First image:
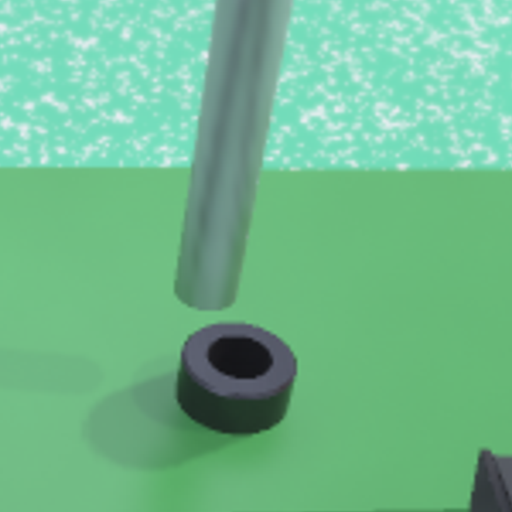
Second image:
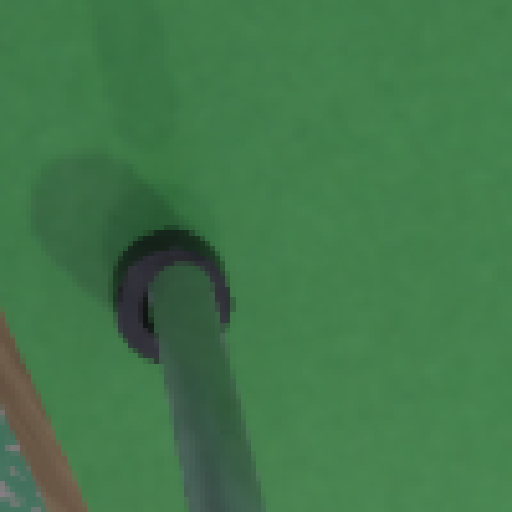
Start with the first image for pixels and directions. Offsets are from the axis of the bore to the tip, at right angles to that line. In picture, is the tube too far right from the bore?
No
